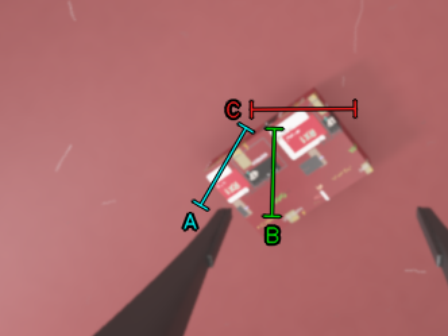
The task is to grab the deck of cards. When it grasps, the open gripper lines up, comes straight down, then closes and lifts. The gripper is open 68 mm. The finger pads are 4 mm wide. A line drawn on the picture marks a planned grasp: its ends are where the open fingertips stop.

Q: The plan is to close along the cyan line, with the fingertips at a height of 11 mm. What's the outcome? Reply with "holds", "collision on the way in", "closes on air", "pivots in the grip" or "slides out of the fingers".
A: slides out of the fingers
